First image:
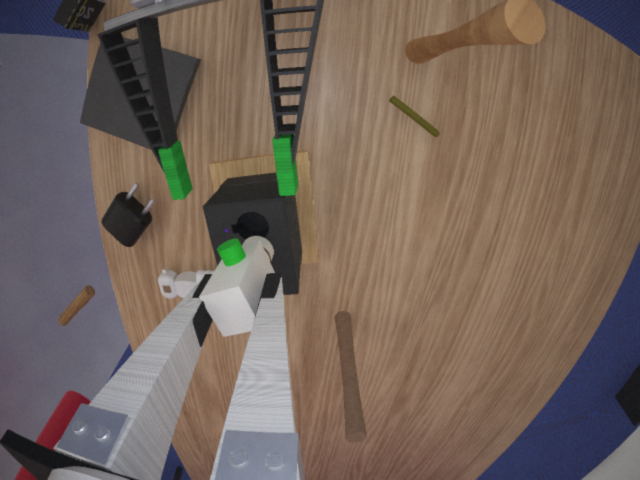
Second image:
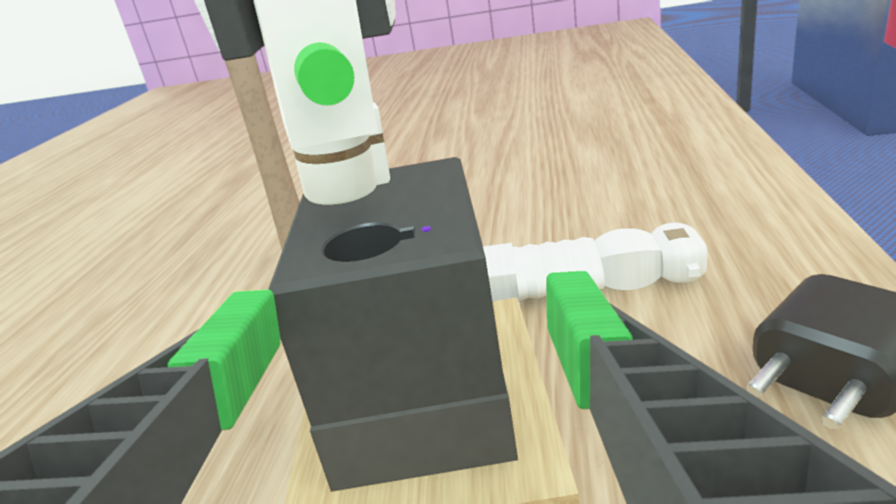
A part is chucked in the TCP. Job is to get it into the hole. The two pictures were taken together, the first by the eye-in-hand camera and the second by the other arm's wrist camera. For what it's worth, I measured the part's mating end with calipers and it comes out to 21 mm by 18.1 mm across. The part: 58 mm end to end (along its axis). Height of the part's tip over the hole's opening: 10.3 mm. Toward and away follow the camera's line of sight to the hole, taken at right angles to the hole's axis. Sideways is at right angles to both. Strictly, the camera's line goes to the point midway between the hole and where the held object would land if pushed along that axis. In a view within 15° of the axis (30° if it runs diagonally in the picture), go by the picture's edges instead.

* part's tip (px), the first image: [258, 250]
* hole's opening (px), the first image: [252, 227]
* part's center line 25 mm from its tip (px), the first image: [247, 272]
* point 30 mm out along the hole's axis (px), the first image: [242, 252]
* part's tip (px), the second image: [341, 189]
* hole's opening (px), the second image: [362, 241]
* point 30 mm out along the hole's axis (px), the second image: [331, 119]
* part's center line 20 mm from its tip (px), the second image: [324, 109]
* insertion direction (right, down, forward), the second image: [0.16, 0.87, 0.46]
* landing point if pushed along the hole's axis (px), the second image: [351, 226]
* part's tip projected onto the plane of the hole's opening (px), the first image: [260, 242]
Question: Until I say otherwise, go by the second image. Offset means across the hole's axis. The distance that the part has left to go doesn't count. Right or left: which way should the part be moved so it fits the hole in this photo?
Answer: right
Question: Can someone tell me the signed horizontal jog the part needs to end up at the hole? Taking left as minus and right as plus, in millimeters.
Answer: +1.8 mm
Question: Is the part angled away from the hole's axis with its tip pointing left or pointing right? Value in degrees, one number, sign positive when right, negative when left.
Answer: -2
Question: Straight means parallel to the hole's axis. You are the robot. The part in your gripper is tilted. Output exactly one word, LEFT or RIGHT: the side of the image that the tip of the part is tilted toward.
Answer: LEFT
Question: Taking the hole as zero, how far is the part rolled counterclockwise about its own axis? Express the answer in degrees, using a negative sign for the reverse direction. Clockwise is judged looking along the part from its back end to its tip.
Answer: 14
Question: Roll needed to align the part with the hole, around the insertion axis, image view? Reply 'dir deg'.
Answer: cw 14
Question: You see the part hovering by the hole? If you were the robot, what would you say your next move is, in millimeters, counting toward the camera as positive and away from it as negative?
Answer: +10.0 mm
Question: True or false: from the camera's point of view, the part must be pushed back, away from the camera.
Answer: False
